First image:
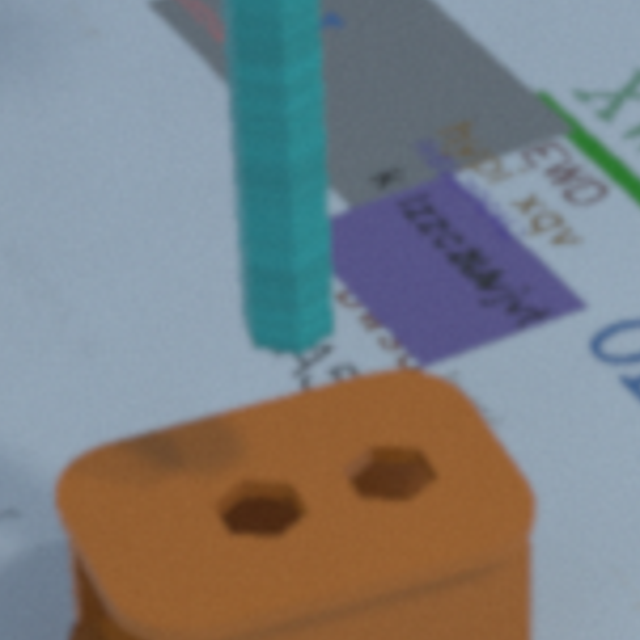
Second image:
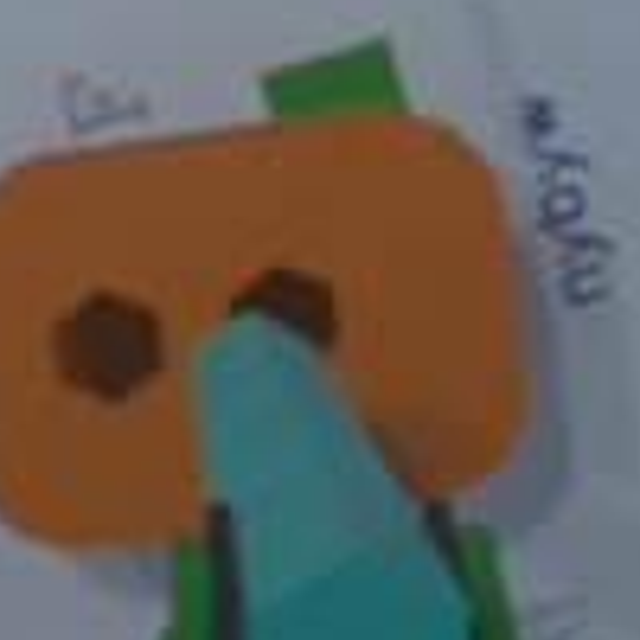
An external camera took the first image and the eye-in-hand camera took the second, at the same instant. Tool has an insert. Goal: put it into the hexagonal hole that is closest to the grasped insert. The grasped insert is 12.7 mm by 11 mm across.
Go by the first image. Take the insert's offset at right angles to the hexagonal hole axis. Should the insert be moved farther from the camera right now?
No
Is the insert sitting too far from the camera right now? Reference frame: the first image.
Yes
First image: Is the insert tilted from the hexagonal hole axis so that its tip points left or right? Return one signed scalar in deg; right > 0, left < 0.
1
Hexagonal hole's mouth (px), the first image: (260, 508)
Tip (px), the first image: (288, 327)
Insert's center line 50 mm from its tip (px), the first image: (271, 12)
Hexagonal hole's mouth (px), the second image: (284, 323)
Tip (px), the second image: (251, 376)
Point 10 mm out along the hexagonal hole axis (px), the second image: (290, 338)
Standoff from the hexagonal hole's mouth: 30 mm
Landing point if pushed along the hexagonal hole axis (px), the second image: (238, 326)
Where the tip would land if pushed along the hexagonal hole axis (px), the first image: (295, 500)
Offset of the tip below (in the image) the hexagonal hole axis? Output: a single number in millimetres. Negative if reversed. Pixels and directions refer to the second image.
0
